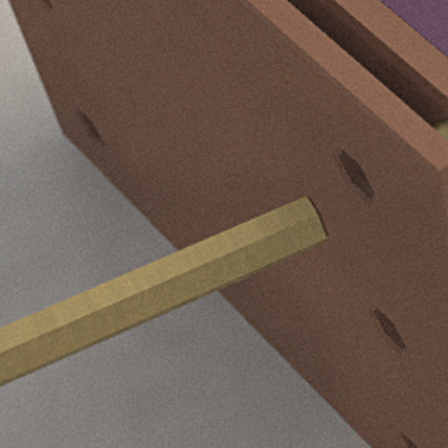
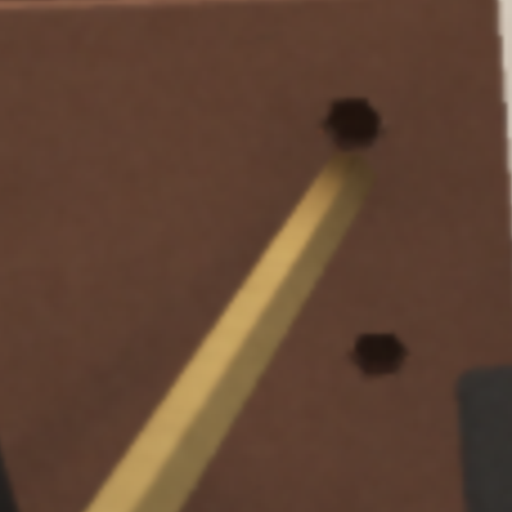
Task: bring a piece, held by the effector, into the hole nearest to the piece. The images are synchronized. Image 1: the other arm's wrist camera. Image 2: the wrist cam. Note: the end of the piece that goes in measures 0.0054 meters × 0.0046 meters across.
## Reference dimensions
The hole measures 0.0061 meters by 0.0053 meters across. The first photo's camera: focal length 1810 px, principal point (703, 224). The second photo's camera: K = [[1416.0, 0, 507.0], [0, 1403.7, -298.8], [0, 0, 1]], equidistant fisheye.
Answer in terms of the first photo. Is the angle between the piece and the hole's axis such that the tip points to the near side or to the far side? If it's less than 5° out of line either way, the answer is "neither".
near side
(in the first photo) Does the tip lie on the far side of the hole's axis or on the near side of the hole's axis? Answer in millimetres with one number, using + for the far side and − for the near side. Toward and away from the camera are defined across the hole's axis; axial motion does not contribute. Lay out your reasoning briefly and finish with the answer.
The first photo: tip at (318, 218), hole at (353, 176)
The second photo: tip at (351, 174), hole at (353, 127)
Let g be the gap along the axis, d the offset away from the first photo's camera, and s the offset downward in the first photo
s ≈ 1.5 mm
In the first photo it looks 5.1 mm out along the axis: 0.95 g + 0.3 d = 5.1
In the second photo it looks 4.6 mm out along the axis: 0.39 g + 0.83 d + 0.41 s = 4.6
Solving: g = 4.5 mm, d = 2.7 mm
Answer: 2.7
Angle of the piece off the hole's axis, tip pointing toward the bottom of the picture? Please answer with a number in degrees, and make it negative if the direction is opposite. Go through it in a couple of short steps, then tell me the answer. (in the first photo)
Tip at (318, 218)
30 mm back along its center line: (20, 348)
If it were straight, that would be at (52, 396)
The difference has a component of 58.0 px toward the top of the picture
At about 10.96 px/mm, that's 58.0 / 10.96 = 5.3 mm
Its rear end leans asin(5.3 / 30) = 10° that way, so its tip points toward the bottom of the picture
Answer: 10
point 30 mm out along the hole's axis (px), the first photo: (89, 351)
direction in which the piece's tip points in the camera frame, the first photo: [0.85, -0.40, 0.33]
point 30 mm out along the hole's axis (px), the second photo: (339, 271)
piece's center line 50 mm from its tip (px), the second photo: (155, 479)
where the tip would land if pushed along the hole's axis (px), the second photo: (352, 155)
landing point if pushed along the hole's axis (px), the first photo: (355, 193)
